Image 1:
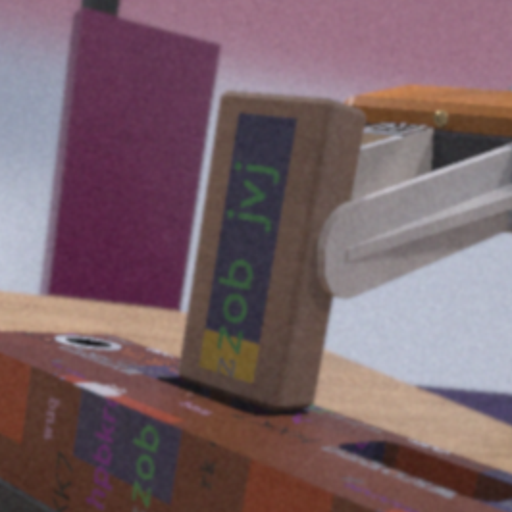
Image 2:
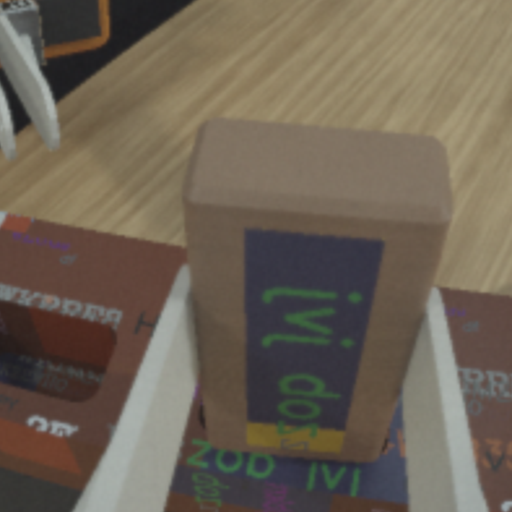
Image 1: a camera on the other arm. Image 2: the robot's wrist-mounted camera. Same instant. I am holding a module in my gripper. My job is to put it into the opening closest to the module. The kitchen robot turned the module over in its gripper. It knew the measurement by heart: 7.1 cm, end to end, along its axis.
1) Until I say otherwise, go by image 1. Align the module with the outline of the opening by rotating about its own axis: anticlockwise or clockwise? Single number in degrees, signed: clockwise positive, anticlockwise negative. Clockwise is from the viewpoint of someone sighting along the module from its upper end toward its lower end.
5
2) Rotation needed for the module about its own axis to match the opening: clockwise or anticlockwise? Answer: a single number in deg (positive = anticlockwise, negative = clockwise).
-5
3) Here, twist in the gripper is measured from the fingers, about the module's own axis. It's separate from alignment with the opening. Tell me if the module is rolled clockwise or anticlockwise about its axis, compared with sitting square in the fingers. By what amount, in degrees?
0°
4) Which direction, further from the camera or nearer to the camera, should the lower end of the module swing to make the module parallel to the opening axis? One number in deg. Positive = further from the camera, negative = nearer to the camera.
0
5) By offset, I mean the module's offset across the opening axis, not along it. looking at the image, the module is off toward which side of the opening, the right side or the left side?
the right side
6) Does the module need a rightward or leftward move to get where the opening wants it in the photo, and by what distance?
Leftward, 3.0 mm
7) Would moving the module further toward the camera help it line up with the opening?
Yes
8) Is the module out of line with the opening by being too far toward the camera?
No
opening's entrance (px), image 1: [231, 395]
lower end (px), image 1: [243, 393]
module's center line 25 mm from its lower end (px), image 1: [260, 293]
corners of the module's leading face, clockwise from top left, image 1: [180, 379], [216, 378], [308, 408], [274, 411]
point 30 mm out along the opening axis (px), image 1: [251, 272]
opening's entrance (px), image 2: [297, 403]
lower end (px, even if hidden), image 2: [295, 423]
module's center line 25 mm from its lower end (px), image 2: [302, 357]
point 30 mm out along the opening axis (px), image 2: [305, 319]
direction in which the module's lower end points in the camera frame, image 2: [-0.04, 0.76, 0.65]
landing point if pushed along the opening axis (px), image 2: [295, 424]
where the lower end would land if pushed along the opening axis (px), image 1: [243, 394]
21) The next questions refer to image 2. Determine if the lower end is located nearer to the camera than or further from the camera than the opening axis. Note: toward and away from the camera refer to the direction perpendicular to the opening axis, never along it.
nearer
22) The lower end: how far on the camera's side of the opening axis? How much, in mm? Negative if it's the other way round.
4.8
